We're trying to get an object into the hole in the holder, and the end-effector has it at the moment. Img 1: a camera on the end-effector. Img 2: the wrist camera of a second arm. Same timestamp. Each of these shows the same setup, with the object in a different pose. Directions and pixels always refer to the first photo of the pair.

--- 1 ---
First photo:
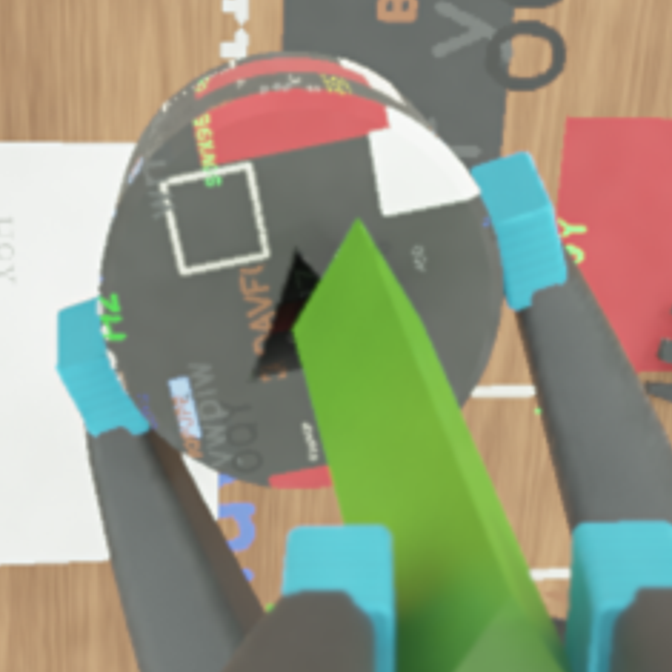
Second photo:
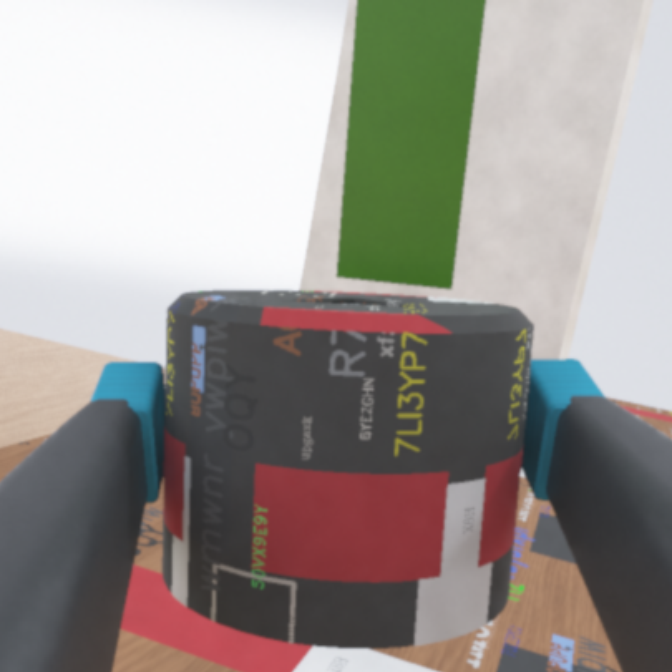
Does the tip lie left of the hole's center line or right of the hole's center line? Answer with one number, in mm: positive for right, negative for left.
+7

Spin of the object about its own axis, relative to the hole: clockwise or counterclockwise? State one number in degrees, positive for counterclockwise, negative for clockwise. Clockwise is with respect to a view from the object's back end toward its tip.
-9

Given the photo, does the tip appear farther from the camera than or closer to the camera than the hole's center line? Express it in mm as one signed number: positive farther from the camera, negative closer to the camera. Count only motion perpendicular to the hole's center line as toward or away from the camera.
-5
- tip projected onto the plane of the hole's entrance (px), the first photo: (355, 283)
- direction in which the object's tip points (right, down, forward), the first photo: [-0.12, -0.56, 0.82]
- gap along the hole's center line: 4 mm

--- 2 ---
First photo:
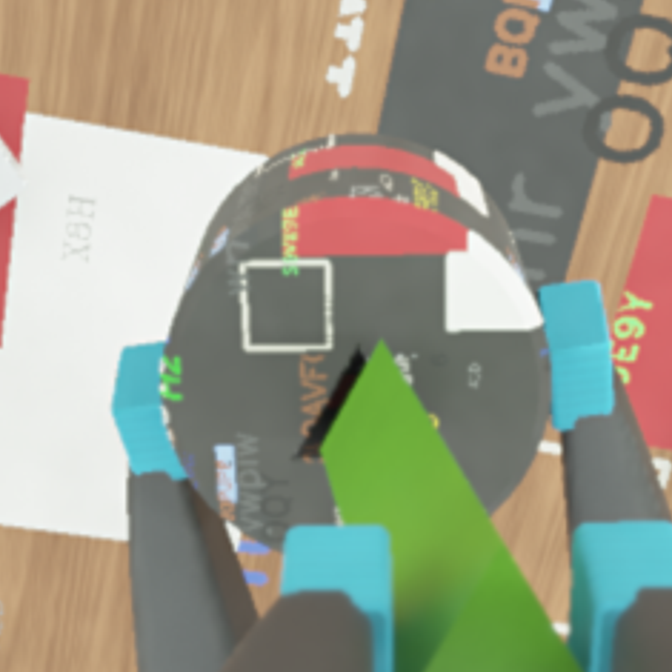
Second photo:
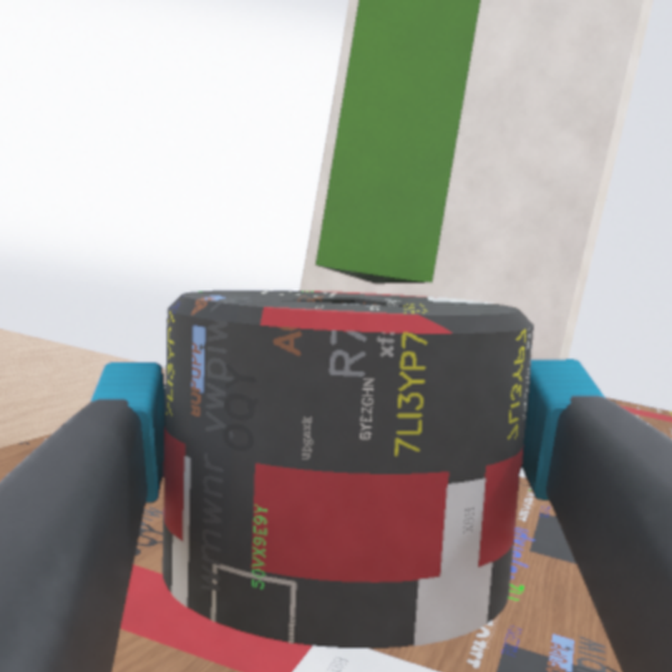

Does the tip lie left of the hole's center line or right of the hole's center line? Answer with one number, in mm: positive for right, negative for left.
+3

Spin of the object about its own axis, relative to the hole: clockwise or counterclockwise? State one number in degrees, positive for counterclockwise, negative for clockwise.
0

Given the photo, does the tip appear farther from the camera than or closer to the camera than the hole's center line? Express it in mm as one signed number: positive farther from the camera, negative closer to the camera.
-3
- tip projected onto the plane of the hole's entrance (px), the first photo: (381, 401)
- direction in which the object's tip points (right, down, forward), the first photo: [-0.07, -0.35, 0.93]
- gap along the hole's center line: 4 mm

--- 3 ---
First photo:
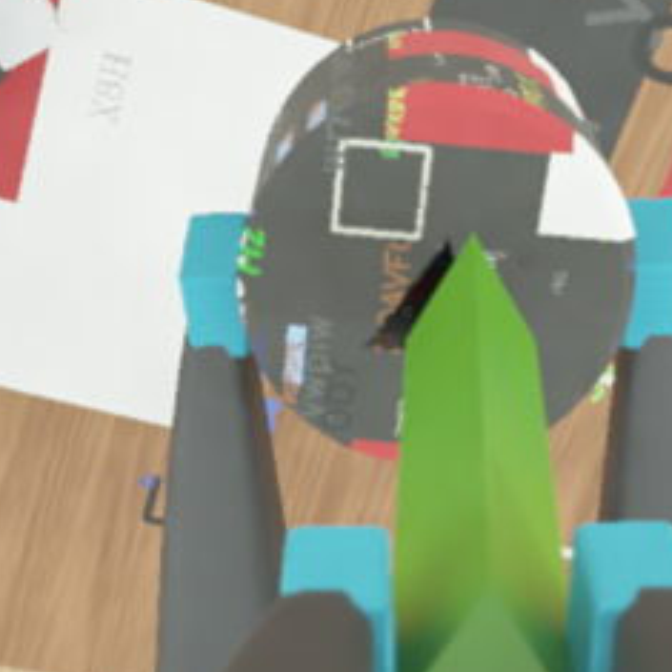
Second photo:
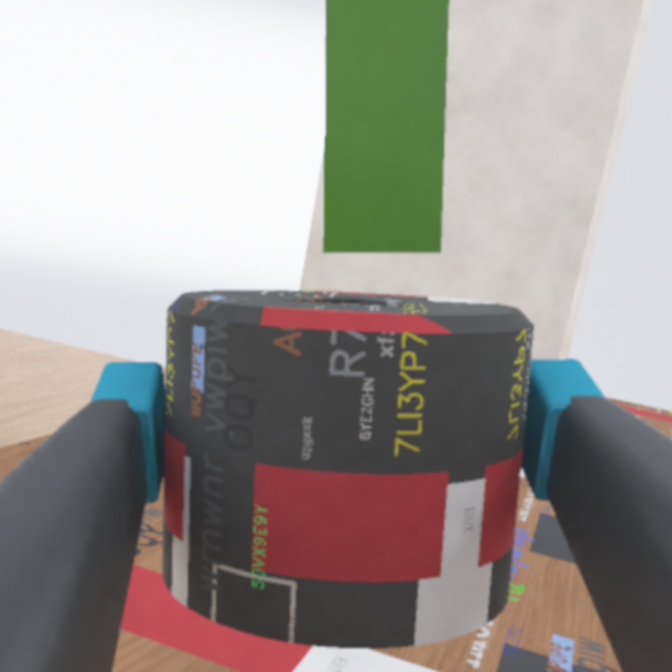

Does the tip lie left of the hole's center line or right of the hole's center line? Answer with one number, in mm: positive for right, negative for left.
+5

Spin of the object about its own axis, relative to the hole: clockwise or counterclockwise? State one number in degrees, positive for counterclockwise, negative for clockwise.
+6

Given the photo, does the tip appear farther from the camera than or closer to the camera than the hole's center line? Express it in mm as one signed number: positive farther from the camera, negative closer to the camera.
-4
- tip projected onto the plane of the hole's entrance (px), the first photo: (468, 286)
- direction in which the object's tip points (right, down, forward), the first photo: [0.07, -0.53, 0.84]
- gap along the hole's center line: 7 mm

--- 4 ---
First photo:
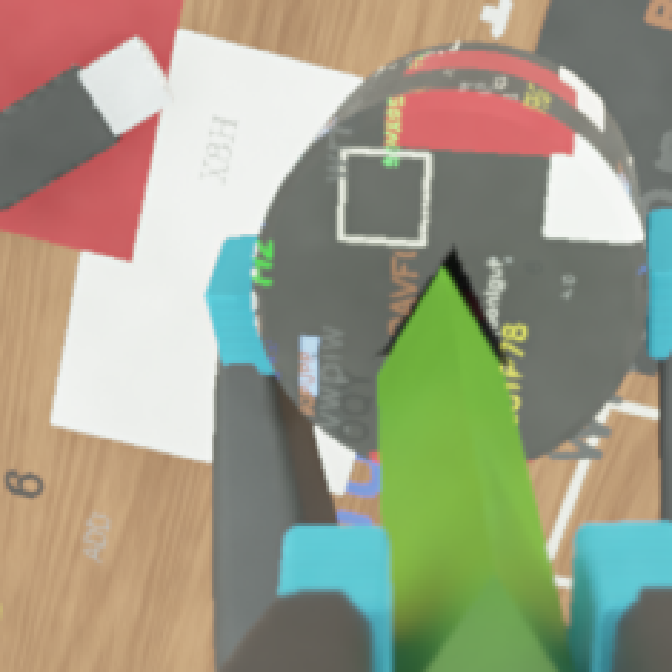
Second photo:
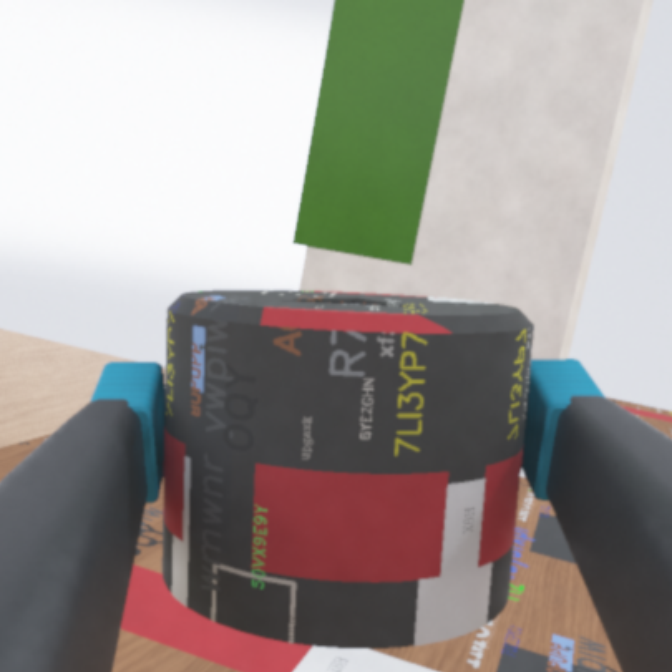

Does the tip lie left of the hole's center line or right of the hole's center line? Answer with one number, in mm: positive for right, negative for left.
0

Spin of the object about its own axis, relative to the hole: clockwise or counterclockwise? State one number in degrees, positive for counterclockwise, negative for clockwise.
+3

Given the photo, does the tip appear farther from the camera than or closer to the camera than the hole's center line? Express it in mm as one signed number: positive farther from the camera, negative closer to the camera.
0
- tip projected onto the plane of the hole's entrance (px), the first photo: (445, 322)
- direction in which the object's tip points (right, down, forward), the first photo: [0.02, -0.48, 0.88]
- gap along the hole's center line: 7 mm

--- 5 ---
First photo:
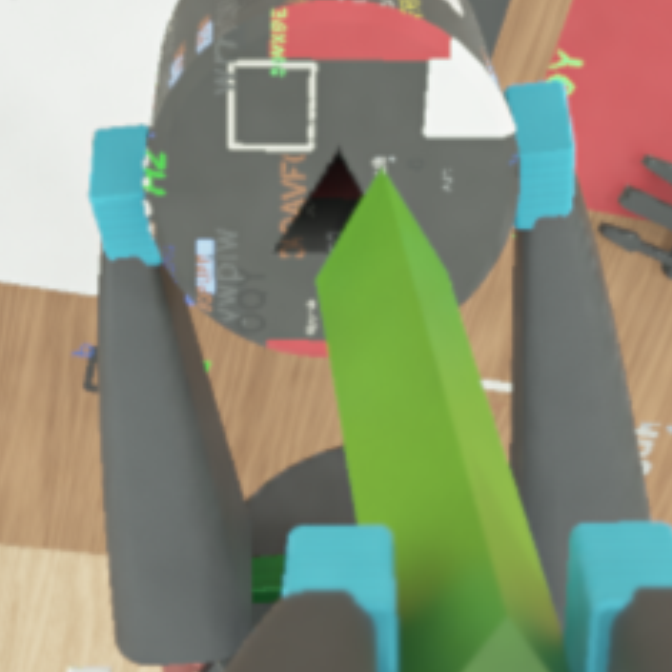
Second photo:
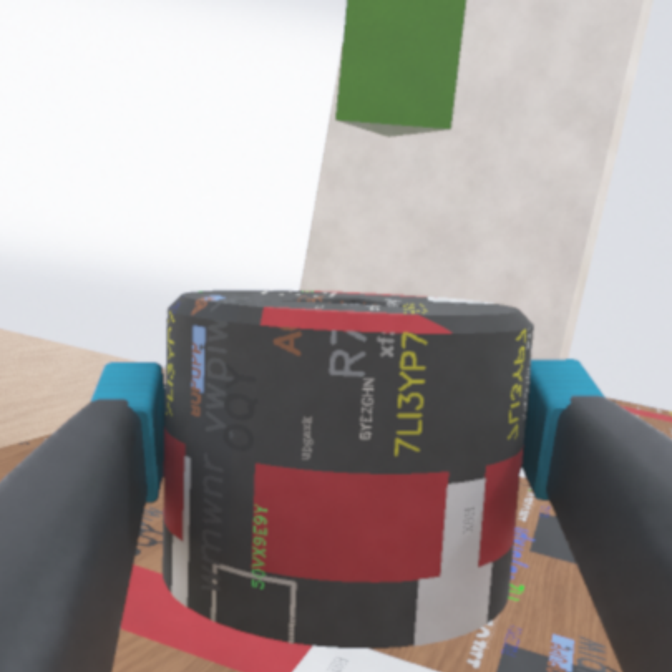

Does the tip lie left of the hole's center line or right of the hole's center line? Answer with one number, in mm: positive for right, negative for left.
+6

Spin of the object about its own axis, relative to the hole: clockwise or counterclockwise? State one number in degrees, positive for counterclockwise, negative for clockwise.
+3

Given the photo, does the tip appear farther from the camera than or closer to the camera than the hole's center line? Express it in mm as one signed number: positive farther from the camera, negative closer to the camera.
-9
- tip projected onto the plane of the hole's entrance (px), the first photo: (368, 157)
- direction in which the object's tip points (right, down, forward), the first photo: [-0.08, -0.64, 0.77]
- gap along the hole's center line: 27 mm
